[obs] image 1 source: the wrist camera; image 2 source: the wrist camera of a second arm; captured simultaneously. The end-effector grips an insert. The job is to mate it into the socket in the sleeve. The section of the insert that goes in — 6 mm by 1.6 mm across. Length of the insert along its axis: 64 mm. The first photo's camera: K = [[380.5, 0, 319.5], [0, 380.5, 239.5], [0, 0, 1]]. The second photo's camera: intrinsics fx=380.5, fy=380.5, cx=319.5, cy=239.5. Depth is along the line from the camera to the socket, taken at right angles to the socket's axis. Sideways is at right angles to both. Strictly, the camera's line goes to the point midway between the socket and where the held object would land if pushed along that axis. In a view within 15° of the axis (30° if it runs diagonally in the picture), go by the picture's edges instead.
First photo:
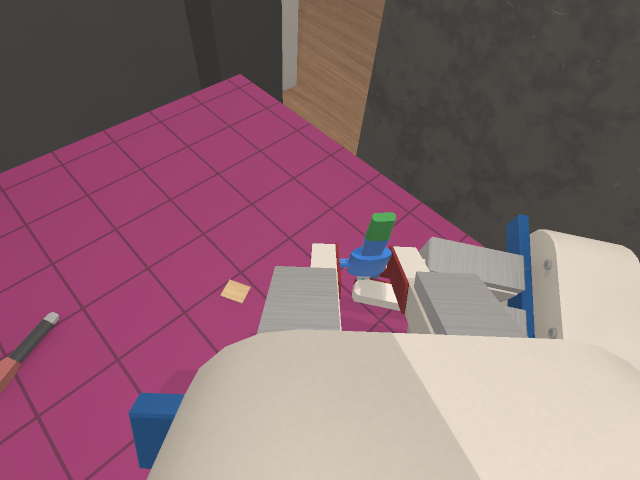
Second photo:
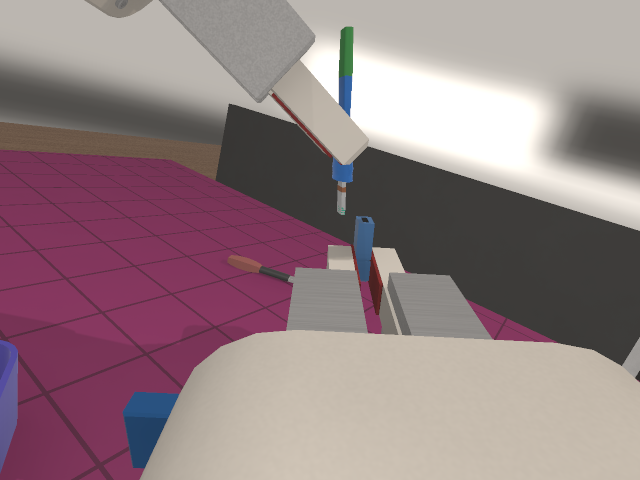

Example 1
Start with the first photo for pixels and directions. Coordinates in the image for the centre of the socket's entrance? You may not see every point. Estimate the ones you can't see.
[371, 262]
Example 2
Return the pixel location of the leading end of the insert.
[362, 278]
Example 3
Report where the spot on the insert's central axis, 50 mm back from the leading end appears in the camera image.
[377, 235]
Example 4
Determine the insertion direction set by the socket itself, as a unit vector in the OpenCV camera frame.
[-0.02, 0.42, 0.91]
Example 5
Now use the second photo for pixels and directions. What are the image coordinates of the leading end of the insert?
[340, 213]
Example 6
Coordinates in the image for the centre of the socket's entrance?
[365, 219]
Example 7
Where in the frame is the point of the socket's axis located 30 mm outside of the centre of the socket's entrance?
[372, 139]
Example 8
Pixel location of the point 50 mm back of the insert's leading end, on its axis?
[345, 74]
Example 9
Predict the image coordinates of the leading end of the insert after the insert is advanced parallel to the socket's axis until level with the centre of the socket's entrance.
[340, 216]
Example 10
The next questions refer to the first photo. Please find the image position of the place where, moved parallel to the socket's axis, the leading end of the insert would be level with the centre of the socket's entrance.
[362, 279]
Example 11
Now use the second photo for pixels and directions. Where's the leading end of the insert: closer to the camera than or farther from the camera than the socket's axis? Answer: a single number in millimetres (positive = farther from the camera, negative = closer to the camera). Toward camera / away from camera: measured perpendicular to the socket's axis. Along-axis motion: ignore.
+2
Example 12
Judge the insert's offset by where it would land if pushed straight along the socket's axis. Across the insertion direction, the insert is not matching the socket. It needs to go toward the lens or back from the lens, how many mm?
Toward the lens, 2 mm.
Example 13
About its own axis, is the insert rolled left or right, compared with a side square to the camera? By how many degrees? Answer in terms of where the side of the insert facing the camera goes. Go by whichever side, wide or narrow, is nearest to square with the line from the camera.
Hard to tell from this view: probably between 2 degrees left and 29 degrees right. A closer look or another angle would help.
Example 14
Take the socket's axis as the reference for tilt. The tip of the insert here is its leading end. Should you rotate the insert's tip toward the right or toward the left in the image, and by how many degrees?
Toward the left, 2°
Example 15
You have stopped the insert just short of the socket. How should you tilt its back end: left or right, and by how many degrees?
Right, 2°
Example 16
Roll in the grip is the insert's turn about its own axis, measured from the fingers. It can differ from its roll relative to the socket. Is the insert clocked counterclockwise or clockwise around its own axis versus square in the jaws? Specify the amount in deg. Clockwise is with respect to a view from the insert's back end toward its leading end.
counterclockwise, 4 degrees
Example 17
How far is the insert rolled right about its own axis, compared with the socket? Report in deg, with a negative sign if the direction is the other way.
+12
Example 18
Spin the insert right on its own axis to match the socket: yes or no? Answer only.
no
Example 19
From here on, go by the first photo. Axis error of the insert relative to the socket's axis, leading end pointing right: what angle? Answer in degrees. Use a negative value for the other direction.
0
